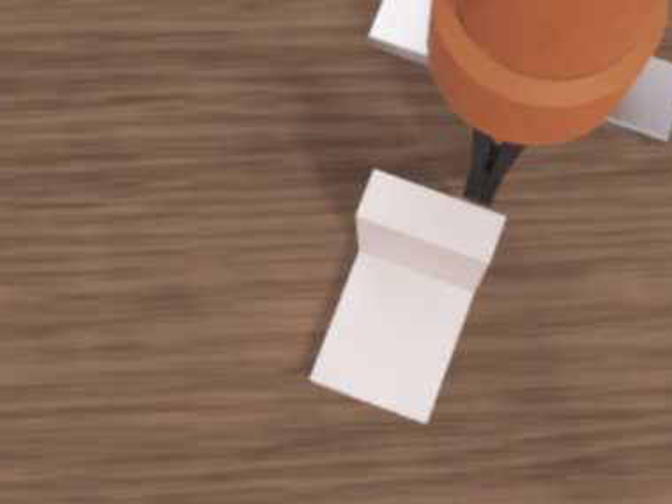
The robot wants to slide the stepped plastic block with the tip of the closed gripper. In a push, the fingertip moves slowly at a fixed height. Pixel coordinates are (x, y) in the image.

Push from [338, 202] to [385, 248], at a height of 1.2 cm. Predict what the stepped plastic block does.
It slides along with almost no turn.
